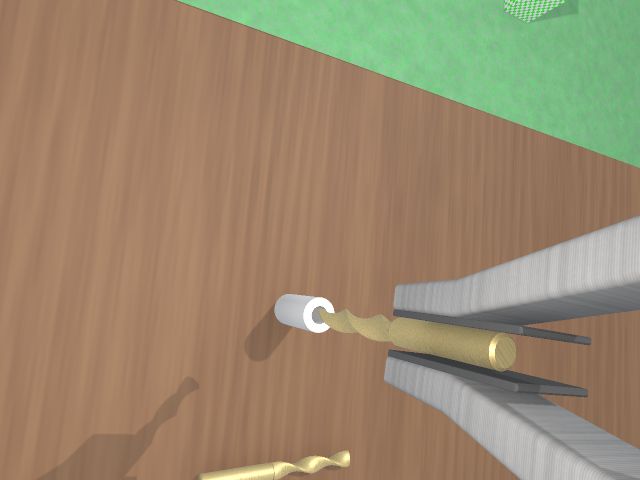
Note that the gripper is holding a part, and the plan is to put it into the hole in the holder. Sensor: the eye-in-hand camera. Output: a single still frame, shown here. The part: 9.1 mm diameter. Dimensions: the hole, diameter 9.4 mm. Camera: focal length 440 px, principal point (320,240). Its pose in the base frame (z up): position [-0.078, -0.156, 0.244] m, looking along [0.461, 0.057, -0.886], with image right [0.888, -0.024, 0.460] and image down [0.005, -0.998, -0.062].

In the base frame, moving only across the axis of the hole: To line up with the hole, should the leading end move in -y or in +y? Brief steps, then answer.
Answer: Move down in the image ≈ -0.3 mm, along [-0.24, -0.97, 0.00]
Move away from the camera ≈ 18.2 mm, along [0.97, -0.24, 0.00]
y: -0.3 × -0.97 + 18.2 × -0.24 = -4.1 mm
So: -y
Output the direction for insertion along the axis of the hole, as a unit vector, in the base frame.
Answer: [0.00, 0.00, -1.00]
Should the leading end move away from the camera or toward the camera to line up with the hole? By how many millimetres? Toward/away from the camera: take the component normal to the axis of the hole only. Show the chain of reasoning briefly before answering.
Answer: Leading end at (325,316), hole at (319,315)
Gap along the axis ≈ 39.8 mm
Pushed straight in, it lands at (287,309)
Its miss has a component of 32.3 px toward the camera
Scale that way ≈ 1.77 px/mm
Offset = 32.3 / 1.77 = 18.2 mm
So: away, 18.2 mm
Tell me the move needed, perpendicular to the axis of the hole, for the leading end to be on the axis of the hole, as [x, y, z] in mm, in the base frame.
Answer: [17.8, -4.1, 0.0]
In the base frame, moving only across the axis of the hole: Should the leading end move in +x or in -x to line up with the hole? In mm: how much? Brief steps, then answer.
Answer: Move down in the image ≈ -0.3 mm, along [-0.24, -0.97, 0.00]
Move away from the camera ≈ 18.2 mm, along [0.97, -0.24, 0.00]
x: -0.3 × -0.24 + 18.2 × 0.97 = 17.7 mm
So: +x, 17.7 mm
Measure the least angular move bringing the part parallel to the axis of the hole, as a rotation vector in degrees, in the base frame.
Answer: [0, 0, 0]
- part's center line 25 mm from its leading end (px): (357,323)
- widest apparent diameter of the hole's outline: 18 px
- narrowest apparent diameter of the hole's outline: 16 px
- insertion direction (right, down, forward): [-0.46, 0.06, 0.89]
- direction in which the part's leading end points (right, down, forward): [-0.46, 0.06, 0.89]
